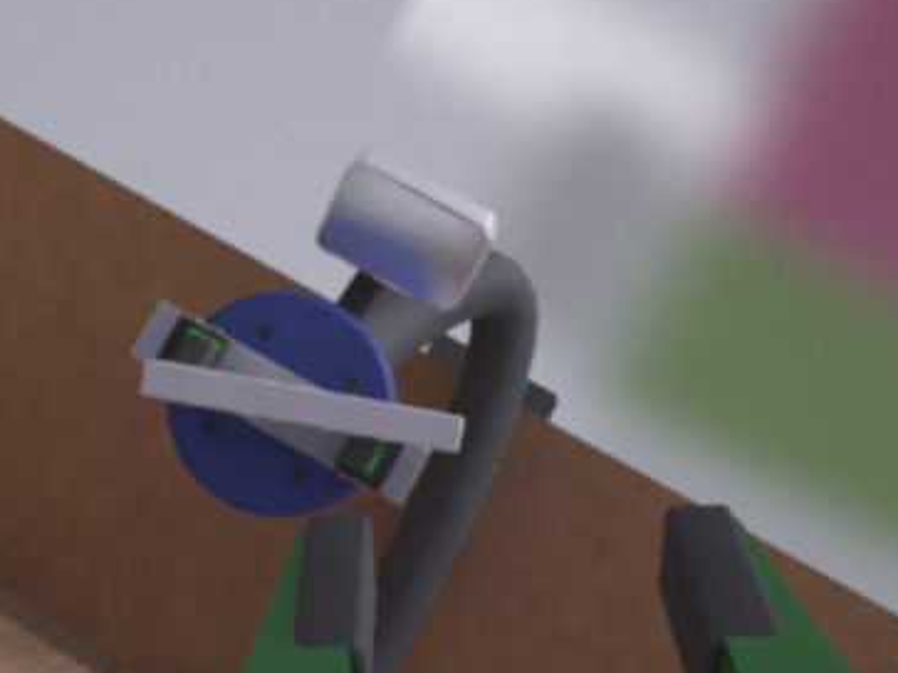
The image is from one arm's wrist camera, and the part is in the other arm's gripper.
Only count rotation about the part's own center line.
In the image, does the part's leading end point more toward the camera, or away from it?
Toward

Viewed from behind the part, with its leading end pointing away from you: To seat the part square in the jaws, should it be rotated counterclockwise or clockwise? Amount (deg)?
Counterclockwise, 19°

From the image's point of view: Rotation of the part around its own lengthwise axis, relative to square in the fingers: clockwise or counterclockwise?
Counterclockwise

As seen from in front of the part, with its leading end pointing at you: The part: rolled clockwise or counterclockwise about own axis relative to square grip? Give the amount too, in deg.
Counterclockwise, 19°
